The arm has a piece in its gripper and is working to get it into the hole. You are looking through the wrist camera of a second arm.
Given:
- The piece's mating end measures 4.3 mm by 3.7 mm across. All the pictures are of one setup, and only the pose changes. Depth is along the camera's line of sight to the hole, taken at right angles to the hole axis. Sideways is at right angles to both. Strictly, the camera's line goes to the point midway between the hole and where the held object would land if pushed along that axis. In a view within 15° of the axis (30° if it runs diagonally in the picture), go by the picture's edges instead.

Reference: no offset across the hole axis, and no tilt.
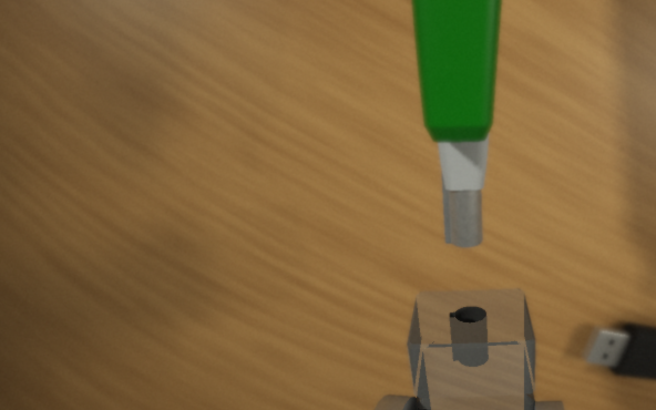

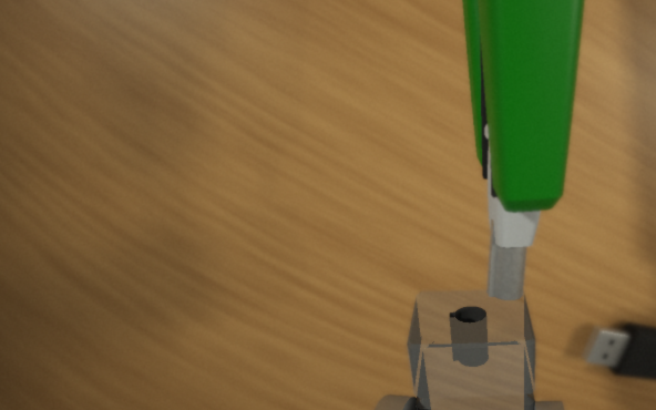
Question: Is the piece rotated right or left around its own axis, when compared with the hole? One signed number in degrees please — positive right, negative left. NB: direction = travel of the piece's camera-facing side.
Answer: 14

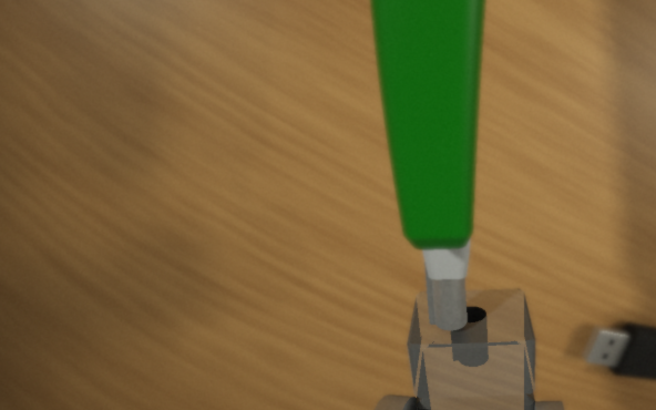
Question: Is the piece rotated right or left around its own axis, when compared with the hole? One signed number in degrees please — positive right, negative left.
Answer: 1

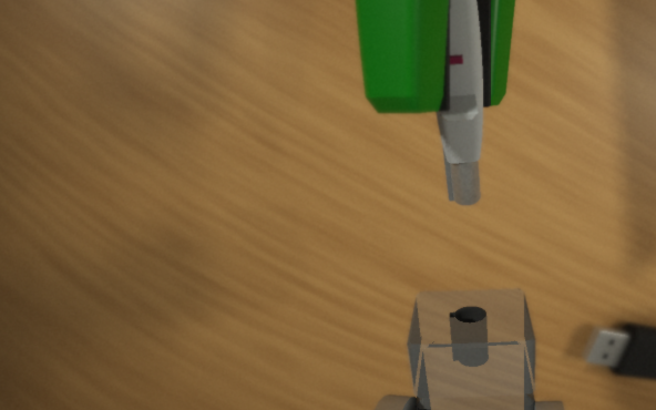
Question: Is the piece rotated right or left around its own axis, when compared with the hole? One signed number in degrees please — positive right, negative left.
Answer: 2

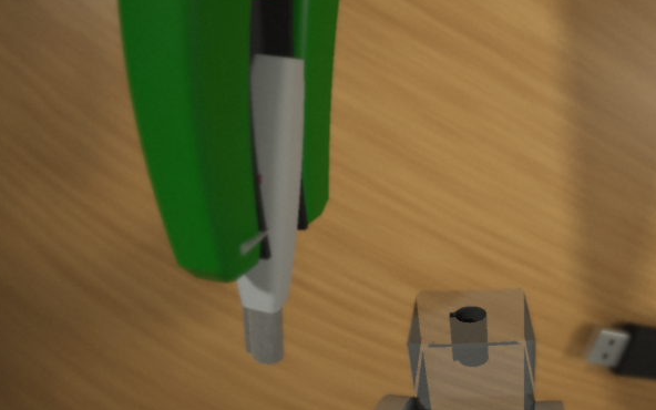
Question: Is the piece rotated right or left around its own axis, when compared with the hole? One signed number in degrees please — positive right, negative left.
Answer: 1

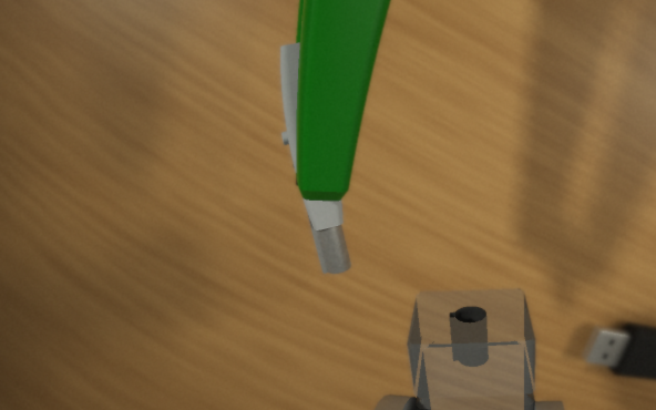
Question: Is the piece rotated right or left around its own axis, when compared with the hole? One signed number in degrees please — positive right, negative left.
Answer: 23

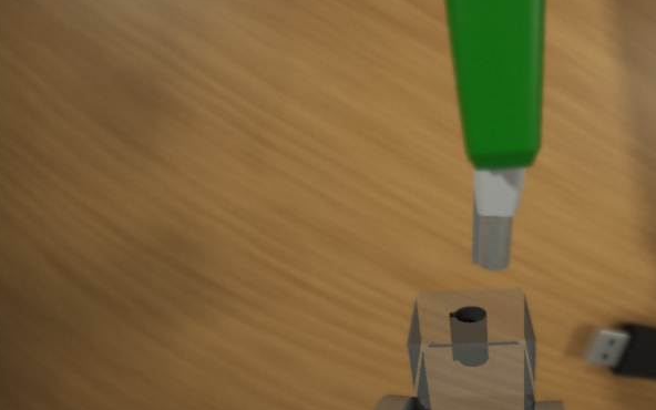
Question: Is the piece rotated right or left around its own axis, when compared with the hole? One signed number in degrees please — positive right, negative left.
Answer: 0
